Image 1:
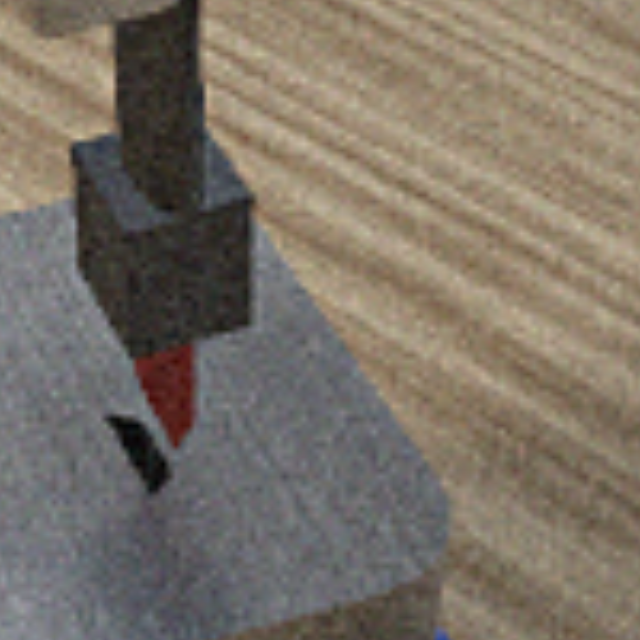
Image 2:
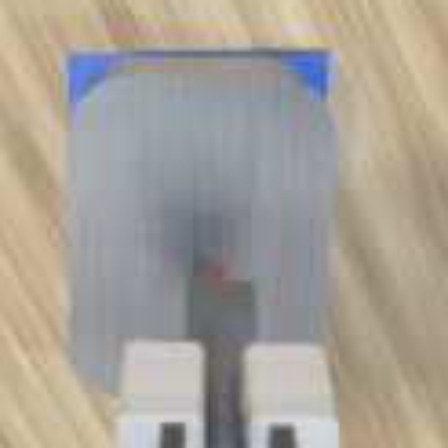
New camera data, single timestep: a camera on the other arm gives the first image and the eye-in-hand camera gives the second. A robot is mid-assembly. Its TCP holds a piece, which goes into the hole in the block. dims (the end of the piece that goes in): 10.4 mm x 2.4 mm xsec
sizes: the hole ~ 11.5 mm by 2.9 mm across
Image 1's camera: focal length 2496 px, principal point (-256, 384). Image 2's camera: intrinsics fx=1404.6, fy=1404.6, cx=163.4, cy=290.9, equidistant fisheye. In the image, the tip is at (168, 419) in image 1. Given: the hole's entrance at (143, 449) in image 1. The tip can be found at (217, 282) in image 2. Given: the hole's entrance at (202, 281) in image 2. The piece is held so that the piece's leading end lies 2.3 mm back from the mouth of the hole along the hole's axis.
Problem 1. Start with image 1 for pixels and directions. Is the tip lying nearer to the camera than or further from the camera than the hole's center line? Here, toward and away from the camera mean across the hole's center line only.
further
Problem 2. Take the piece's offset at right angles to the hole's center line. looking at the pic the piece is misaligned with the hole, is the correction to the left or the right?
to the left
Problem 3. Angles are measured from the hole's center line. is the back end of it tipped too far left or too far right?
left
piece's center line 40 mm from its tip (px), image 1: (157, 55)
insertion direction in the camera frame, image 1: [0.09, 0.75, 0.66]
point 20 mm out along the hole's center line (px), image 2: (208, 324)
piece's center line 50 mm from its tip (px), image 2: (221, 412)
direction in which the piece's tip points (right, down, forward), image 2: [0.02, -0.37, 0.93]
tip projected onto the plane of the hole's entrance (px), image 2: (217, 278)
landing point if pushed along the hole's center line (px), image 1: (167, 438)
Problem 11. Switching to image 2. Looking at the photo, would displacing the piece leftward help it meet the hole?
Yes
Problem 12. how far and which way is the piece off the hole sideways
2.6 mm right
